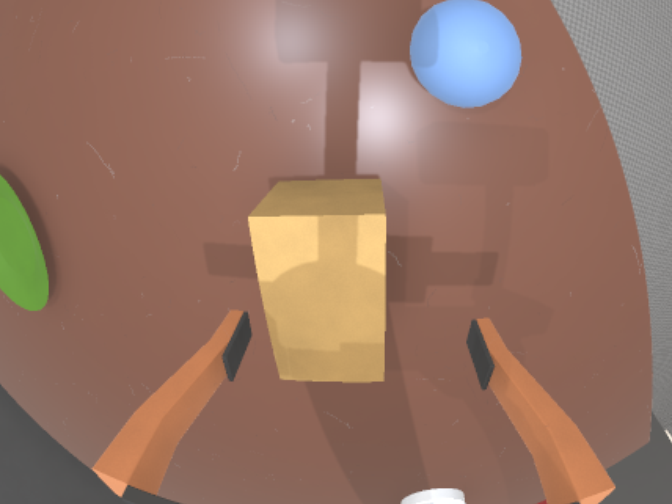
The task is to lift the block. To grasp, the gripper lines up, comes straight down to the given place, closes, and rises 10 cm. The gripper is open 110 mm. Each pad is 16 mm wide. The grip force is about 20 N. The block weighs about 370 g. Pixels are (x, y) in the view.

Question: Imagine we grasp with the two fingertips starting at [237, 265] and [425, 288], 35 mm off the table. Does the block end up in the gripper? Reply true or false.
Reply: true
